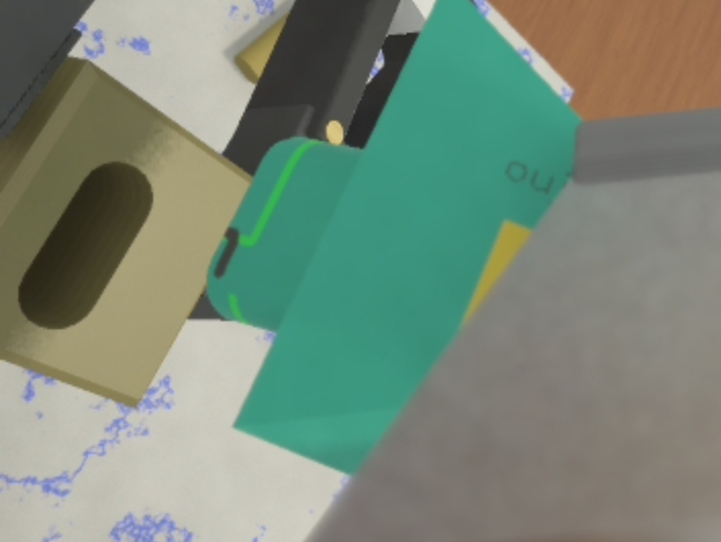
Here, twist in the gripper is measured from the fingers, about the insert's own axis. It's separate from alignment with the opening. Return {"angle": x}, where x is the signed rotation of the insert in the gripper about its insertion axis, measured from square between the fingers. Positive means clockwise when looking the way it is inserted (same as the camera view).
{"angle": -32}
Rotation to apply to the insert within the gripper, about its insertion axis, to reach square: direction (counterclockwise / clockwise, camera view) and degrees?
clockwise, 32°
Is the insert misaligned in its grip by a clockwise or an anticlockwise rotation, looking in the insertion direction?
Anticlockwise
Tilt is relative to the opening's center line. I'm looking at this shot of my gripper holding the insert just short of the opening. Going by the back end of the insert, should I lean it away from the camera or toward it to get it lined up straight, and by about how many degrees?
Toward the camera, 9°
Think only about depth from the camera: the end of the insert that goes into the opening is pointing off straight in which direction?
Toward the camera
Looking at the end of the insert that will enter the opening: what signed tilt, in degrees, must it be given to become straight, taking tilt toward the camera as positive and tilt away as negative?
-9°
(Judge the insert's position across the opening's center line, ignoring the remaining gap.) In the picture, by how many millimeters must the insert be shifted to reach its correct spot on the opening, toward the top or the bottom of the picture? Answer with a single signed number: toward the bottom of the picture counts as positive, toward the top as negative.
+9.5 mm
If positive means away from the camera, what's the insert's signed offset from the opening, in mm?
+1.3 mm
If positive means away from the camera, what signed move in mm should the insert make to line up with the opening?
-1.3 mm
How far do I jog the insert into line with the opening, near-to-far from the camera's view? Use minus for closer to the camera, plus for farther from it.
-1.3 mm
